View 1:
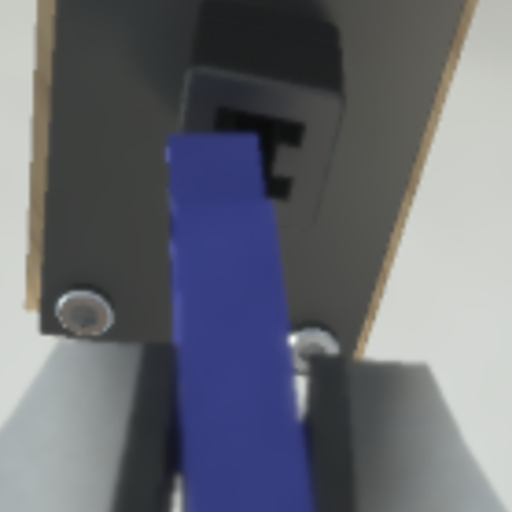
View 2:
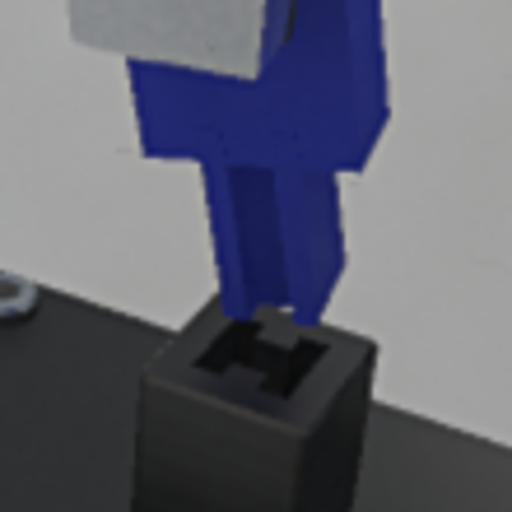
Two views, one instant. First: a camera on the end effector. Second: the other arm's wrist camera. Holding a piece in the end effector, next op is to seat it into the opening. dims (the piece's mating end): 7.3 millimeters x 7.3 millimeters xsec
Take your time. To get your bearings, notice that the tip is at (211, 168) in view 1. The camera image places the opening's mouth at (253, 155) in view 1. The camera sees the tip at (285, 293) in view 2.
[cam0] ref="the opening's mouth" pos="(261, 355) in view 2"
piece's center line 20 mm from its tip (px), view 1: (224, 343)
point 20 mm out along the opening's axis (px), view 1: (245, 284)
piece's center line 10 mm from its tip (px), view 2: (271, 181)
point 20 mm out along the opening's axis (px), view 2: (289, 117)
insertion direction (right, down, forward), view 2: [-0.01, 0.79, 0.61]
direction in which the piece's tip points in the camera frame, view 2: [0.19, 0.75, 0.63]
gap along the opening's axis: 3.5 mm
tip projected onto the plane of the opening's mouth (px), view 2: (280, 332)
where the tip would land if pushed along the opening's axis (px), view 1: (213, 148)
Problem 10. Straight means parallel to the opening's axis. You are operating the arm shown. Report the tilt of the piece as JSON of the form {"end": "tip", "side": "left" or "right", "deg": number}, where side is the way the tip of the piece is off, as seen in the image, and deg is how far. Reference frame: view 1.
{"end": "tip", "side": "left", "deg": 7.0}
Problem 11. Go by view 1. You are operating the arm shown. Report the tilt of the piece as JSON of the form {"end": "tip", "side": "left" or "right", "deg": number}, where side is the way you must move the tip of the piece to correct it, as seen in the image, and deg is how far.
{"end": "tip", "side": "right", "deg": 7.0}
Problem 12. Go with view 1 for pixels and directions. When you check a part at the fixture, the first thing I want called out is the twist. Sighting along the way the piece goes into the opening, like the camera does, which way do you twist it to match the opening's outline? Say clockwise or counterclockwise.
clockwise
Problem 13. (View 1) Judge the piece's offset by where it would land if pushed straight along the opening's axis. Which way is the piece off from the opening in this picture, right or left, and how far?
Left, 3.6 mm
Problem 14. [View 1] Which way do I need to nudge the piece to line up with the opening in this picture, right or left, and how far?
Right, 3.6 mm
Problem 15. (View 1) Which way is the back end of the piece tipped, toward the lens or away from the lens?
Away from the lens
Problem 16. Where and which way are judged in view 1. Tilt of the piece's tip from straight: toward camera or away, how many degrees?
Toward, 9.8°
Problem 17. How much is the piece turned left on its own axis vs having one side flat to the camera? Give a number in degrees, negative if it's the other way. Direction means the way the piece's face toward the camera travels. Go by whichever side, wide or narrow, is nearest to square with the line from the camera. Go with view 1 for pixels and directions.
-5.0
